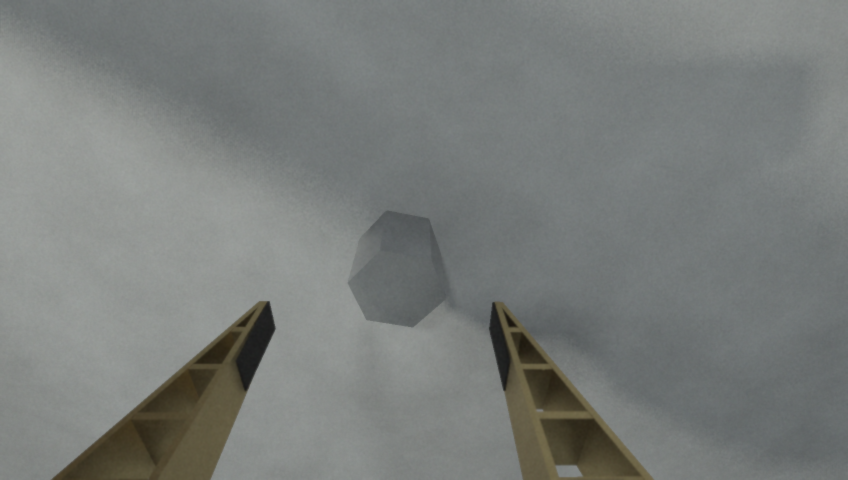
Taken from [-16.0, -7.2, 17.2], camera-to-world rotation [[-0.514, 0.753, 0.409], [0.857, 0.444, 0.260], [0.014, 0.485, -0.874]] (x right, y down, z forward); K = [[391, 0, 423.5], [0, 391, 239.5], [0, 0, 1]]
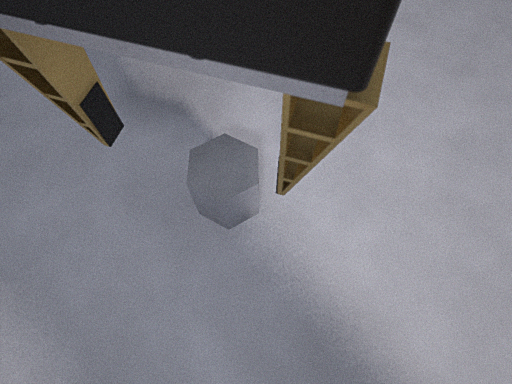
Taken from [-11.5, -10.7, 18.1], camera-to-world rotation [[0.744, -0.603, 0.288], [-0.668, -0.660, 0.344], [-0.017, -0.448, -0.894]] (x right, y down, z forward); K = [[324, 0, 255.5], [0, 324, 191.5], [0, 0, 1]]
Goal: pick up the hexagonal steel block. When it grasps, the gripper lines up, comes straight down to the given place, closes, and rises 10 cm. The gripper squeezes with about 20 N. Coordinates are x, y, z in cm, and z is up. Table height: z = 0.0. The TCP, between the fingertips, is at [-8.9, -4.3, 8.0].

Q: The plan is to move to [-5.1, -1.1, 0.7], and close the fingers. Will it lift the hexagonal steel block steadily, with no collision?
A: No.
